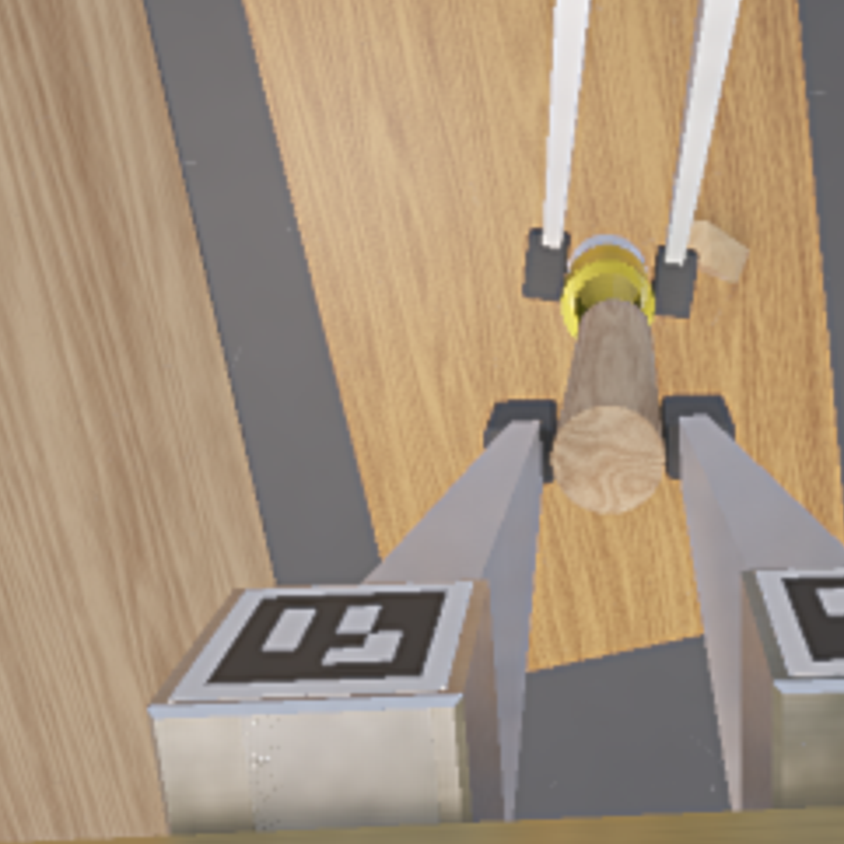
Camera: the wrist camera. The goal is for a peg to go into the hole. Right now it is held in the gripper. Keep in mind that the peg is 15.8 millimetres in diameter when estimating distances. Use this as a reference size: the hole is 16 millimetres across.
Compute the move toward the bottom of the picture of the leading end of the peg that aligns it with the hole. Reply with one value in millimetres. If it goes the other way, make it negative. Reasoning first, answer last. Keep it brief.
Leading end at [614, 336], hole at [608, 306]
Gap along the axis ≈ 29.5 mm
Pushed straight in, it lands at [613, 312]
Its miss has a component of 5.3 px toward the bottom of the picture
Scale that way ≈ 4.24 px/mm
Offset = 5.3 / 4.24 = 1.2 mm
=> -1.2

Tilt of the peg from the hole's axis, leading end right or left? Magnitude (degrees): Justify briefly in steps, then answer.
Leading end at [614, 336]
50 mm back along its center line: [611, 394]
If it were straight, that would be at [618, 393]
The difference has a component of 6.8 px left
At about 5.87 px/mm, that's 6.8 / 5.87 = 1.2 mm
Its back end leans asin(1.2 / 50) = 1° that way, so its leading end points right
=> Right, 1°

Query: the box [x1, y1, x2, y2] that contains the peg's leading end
[577, 299, 652, 373]

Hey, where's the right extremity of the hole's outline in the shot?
[642, 306]

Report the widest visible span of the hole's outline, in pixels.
68 px

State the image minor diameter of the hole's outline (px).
67 px

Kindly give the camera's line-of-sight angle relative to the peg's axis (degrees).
11°

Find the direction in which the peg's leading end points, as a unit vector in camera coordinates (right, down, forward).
[-0.02, -0.29, 0.96]

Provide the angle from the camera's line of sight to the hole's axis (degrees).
10°

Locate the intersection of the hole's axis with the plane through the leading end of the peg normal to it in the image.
[609, 330]
